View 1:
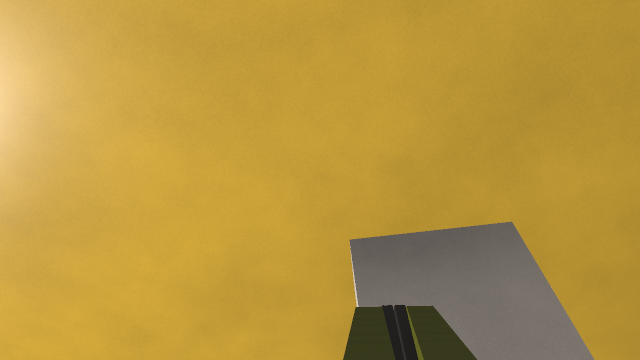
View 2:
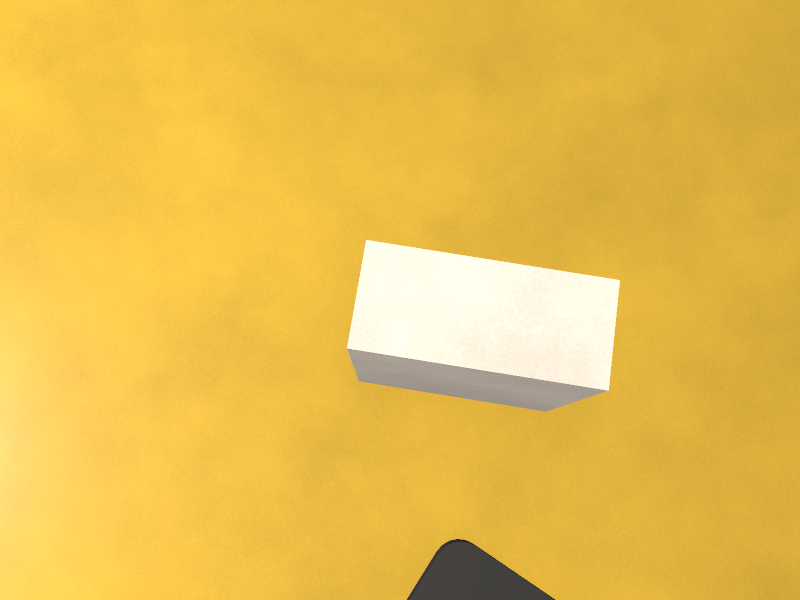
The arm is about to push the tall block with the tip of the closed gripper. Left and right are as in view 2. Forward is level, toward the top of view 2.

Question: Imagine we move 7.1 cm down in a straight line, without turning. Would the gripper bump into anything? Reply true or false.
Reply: false
